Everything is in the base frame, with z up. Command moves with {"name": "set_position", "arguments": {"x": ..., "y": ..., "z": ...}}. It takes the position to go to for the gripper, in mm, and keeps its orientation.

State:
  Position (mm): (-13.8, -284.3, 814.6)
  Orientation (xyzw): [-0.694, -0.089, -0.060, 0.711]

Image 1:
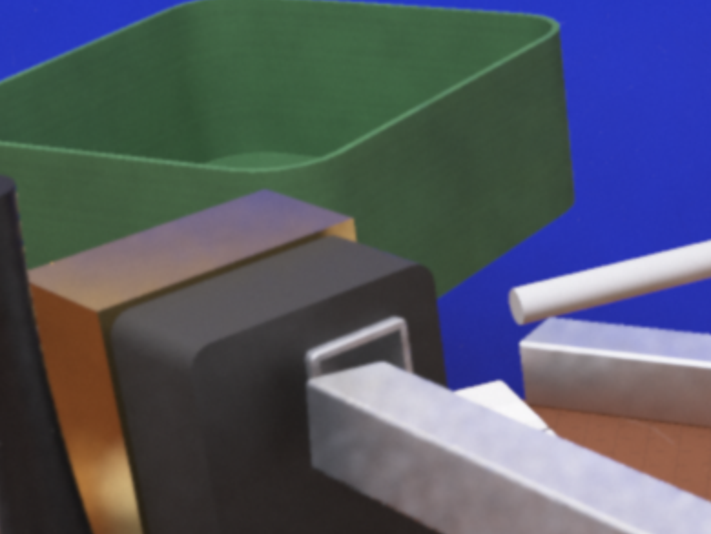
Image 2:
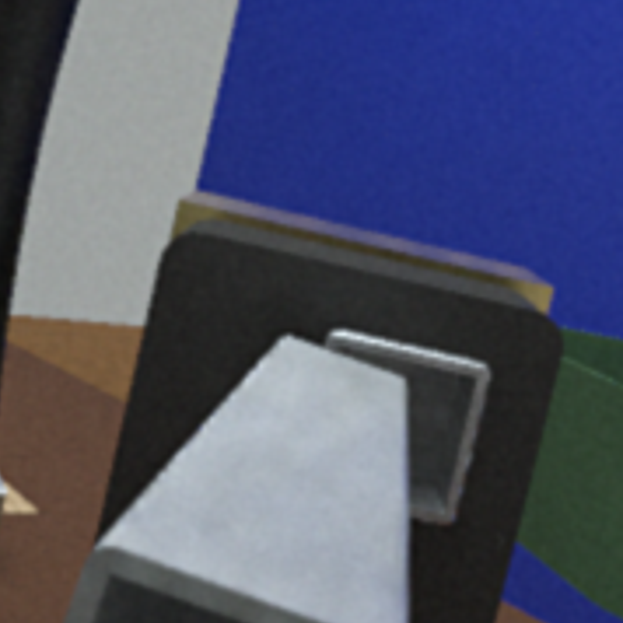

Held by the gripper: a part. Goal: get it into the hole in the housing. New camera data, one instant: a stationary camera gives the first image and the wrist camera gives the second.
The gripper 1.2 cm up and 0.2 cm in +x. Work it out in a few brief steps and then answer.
Now at (-13.8, -284.3, 814.6)
Move by (2.0, 0.0, 12.0)
x: -13.8 + 2.0 = -11.8
y: -284.3 + 0.0 = -284.3
z: 814.6 + 12.0 = 826.6
Final answer: {"name": "set_position", "arguments": {"x": -11.8, "y": -284.3, "z": 826.6}}
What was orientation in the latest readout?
[-0.694, -0.089, -0.060, 0.711]
